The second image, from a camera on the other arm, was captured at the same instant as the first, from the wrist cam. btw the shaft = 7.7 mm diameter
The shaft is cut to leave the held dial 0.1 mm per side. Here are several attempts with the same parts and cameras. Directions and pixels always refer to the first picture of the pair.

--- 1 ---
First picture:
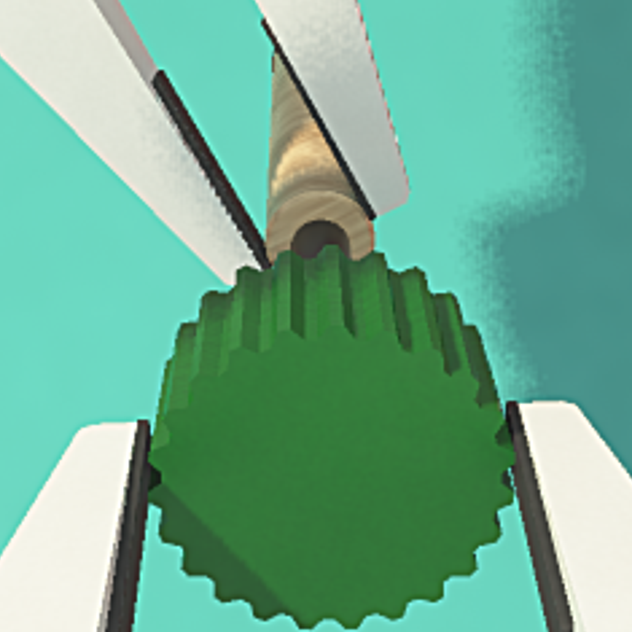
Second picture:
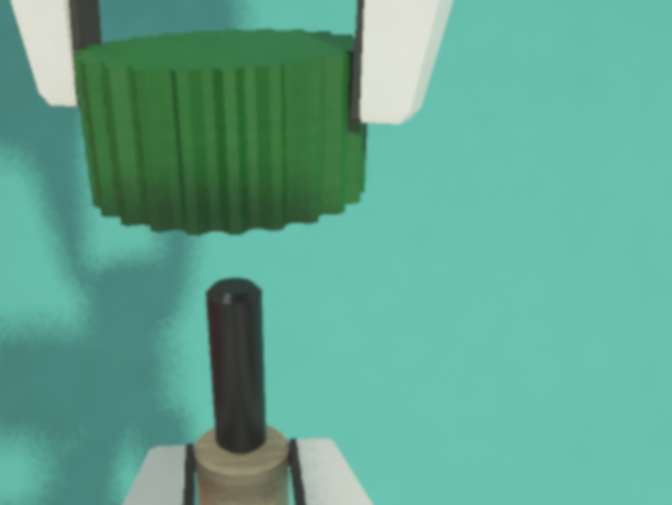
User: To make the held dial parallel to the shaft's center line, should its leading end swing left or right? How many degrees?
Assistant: 0°

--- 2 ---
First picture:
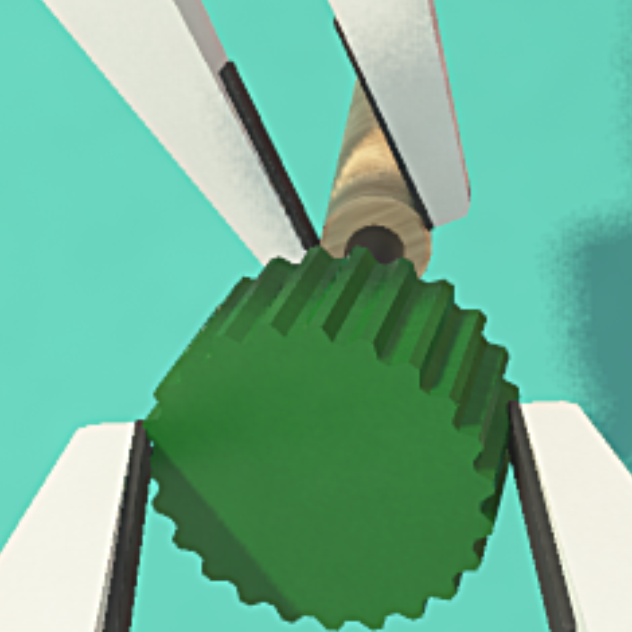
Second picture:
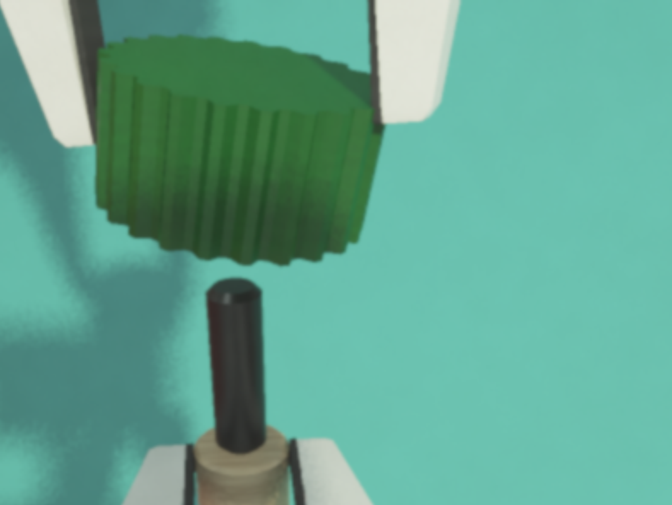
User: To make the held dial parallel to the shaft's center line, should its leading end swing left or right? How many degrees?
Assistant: 10° left
